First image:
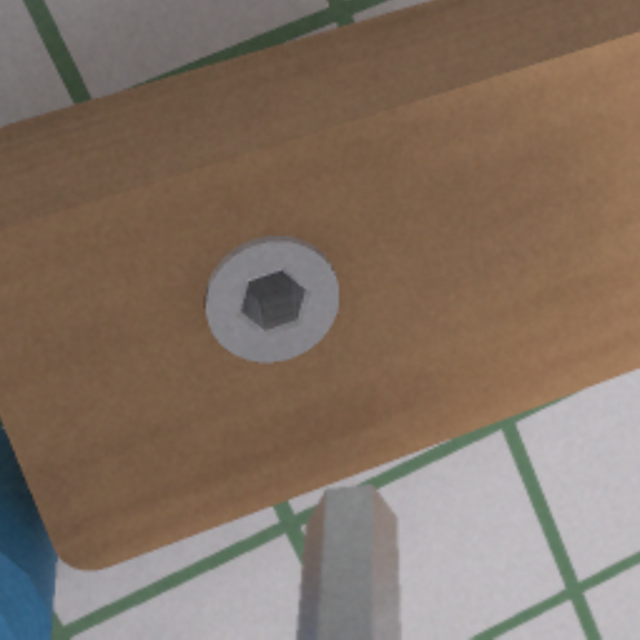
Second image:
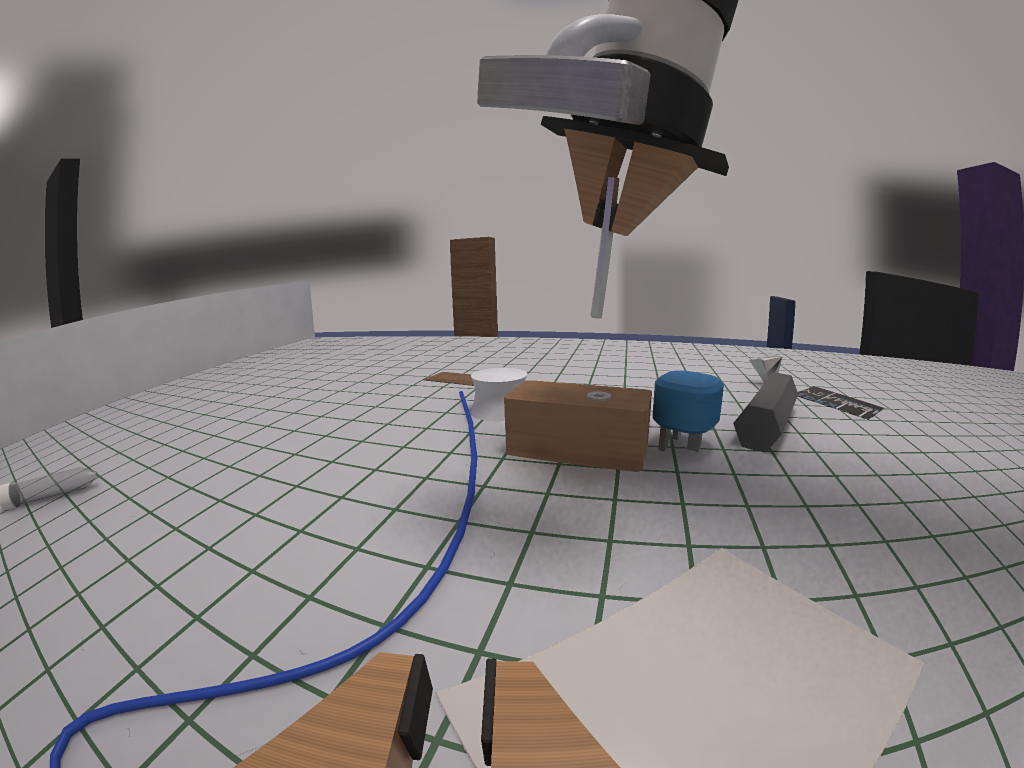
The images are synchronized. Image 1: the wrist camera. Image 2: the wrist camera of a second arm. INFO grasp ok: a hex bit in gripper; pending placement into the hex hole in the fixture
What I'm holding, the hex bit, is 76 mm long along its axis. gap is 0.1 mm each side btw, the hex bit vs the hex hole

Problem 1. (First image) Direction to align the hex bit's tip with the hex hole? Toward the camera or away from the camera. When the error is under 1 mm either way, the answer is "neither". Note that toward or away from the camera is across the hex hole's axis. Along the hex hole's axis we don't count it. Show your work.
The first image: tip at (351, 518), hex hole at (273, 302)
The second image: tip at (595, 317), hex hole at (598, 395)
Let g be the gap along the axis, d the offset away from the first image's camera, and s the offset to the right in the first image
s ≈ 1.9 mm
In the first image it looks 17.3 mm out along the axis: 0.44 g + 0.9 d - 0.01 s = 17.3
In the second image it looks 42.4 mm out along the axis: 0.95 g + 0.29 d + 0.07 s = 42.4
Solving: g = 45.4 mm, d = -2.9 mm
=> away
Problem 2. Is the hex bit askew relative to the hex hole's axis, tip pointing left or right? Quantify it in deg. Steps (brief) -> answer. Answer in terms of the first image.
Tip at (351, 518)
10 mm back along its center line: (349, 601)
If it were straight, that would be at (374, 602)
The difference has a component of 23.6 px left
At about 15.01 px/mm, that's 23.6 / 15.01 = 1.6 mm
Its back end leans asin(1.6 / 10) = 9° that way, so its tip points right
=> 9° right
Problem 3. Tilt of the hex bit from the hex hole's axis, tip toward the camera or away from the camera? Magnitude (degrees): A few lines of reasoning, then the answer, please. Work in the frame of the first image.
If it were straight, the hex bit would be seen about 35° from end-on
It's seen about 32° from end-on
Its back end leans 35 - 32 = 3° toward the camera, so its tip points away from the camera
=> 3° away
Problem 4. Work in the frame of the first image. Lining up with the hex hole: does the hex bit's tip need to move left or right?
left
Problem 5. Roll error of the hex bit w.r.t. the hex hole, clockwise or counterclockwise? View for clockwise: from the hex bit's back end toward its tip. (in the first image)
clockwise
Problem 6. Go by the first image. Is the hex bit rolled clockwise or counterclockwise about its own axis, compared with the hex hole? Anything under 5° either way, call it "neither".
clockwise
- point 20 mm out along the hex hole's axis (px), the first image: (295, 395)
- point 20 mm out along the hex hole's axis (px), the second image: (599, 361)
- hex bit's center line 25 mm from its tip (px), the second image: (602, 272)
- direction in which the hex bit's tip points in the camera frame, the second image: [-0.08, 0.92, 0.39]
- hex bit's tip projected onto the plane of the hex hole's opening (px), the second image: (594, 396)
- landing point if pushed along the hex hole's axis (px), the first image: (285, 273)
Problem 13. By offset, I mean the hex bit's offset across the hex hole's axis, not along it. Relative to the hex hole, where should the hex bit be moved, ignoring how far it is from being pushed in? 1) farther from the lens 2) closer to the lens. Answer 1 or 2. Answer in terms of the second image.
1
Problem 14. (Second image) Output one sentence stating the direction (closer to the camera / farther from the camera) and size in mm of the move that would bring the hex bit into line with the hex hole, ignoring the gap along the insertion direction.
Move it 2.4 mm farther from the camera.
